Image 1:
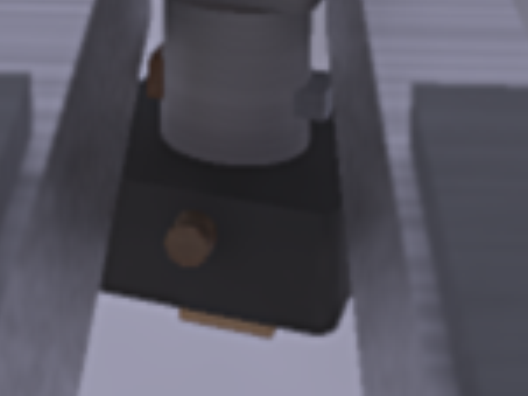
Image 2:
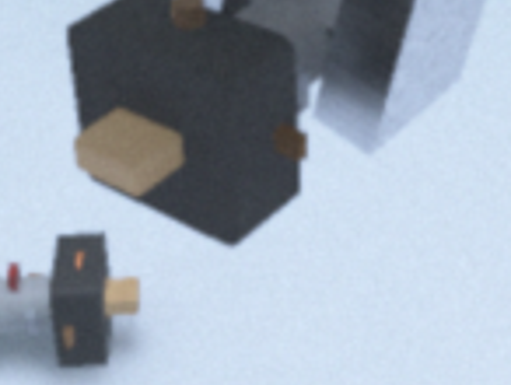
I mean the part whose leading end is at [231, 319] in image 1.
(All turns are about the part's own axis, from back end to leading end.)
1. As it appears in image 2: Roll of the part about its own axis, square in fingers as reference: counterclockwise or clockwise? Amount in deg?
Counterclockwise, 16°
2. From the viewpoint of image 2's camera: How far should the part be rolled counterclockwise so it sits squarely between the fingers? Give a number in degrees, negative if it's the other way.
-16
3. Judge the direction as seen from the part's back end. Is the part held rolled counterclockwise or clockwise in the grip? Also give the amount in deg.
Clockwise, 16°
